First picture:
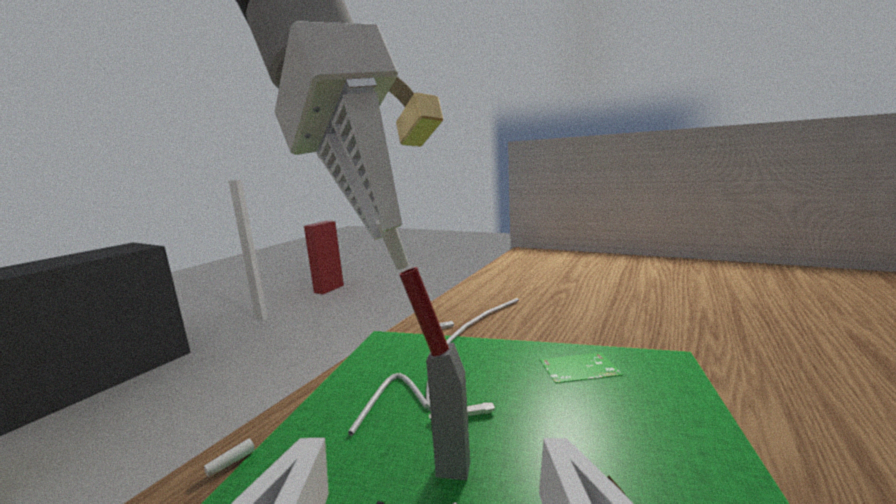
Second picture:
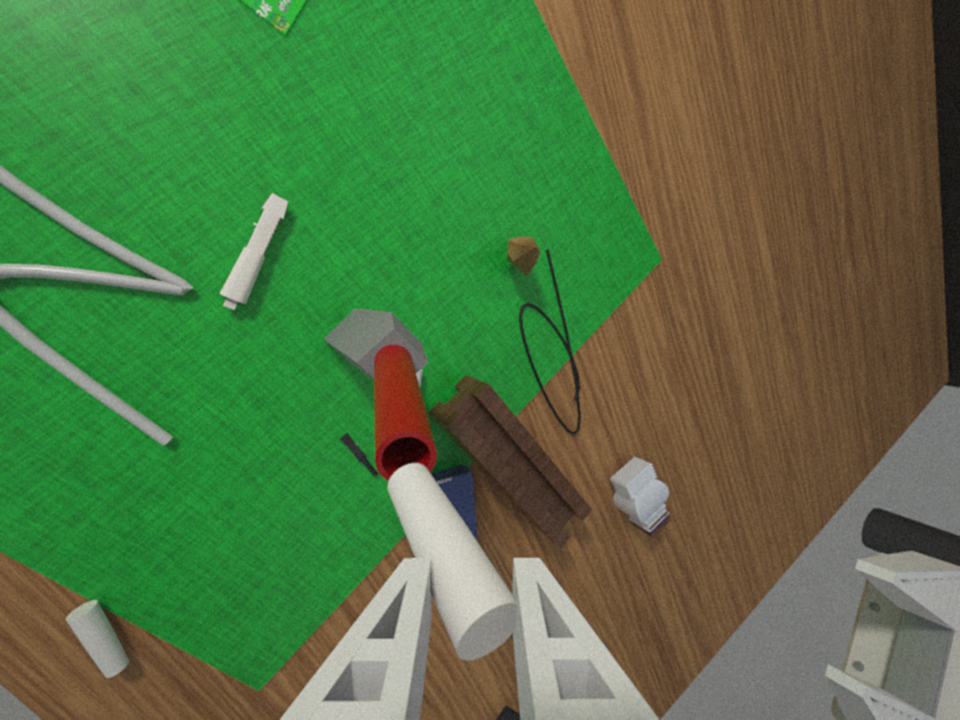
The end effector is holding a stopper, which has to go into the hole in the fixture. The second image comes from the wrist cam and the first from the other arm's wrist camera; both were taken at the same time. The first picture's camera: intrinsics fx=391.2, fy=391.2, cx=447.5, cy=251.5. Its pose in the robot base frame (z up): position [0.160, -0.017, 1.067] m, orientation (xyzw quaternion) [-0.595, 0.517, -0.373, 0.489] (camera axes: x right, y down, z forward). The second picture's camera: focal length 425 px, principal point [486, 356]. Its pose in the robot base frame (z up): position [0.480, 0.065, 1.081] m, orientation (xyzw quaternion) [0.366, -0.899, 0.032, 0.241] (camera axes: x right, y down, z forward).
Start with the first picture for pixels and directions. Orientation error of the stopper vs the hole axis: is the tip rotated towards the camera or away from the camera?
away

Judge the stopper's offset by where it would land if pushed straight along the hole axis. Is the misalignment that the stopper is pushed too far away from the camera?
No

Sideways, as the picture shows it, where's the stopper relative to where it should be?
Too far left
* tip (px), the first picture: [402, 265]
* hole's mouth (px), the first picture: [408, 270]
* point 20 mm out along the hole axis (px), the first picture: [398, 246]
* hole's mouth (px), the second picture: [406, 458]
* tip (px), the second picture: [408, 481]
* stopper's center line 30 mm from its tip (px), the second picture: [465, 585]
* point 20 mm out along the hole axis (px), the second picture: [413, 511]
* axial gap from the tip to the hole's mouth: 5.4 mm
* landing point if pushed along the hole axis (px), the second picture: [406, 468]
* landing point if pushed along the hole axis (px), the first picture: [405, 272]

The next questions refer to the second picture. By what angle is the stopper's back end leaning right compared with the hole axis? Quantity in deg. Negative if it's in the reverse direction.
15

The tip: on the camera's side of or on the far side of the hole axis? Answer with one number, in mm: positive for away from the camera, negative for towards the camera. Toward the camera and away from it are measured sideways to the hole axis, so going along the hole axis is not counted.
2.9

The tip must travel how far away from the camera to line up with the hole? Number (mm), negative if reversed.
-2.9
